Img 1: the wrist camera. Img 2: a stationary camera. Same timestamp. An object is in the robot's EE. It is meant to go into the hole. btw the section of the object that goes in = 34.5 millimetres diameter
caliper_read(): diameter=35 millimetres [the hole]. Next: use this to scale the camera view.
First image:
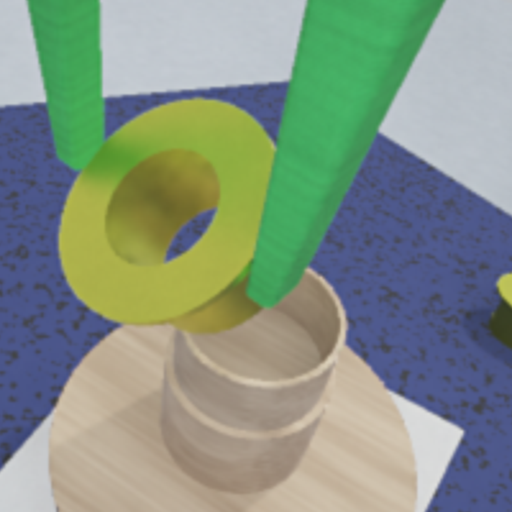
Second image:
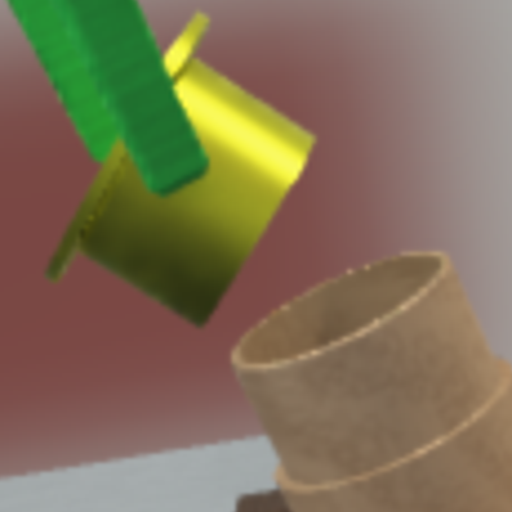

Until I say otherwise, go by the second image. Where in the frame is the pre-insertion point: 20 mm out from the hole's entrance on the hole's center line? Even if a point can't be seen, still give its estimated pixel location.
(282, 188)
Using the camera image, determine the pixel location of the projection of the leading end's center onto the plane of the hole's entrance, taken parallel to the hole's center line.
(294, 310)
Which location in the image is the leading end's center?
(257, 234)
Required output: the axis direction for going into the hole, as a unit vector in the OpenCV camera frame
[0.40, 0.81, 0.44]
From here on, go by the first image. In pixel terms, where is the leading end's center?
(214, 258)
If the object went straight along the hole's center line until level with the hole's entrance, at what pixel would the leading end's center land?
(208, 296)
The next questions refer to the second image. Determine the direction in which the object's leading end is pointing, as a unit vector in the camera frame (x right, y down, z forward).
[0.83, 0.50, 0.24]
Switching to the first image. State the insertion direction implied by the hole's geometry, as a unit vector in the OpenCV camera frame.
[0.01, 0.60, 0.80]
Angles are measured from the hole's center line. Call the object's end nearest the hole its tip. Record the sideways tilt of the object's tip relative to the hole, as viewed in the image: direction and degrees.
Right, 27°
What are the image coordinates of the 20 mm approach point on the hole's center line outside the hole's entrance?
(276, 255)
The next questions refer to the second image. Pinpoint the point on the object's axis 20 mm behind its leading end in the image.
(146, 162)
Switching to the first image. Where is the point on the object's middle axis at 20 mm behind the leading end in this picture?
(170, 216)
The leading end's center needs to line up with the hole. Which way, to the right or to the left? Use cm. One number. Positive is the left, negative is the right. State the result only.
-1.24
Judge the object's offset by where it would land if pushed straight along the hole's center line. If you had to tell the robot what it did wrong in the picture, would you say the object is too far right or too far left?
I'd say it's too far left.
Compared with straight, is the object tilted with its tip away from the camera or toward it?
It's tilted with its tip away from the camera.
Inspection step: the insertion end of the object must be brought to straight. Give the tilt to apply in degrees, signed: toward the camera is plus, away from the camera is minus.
20°
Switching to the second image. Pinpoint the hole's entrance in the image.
(338, 307)
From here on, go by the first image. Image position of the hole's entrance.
(261, 314)
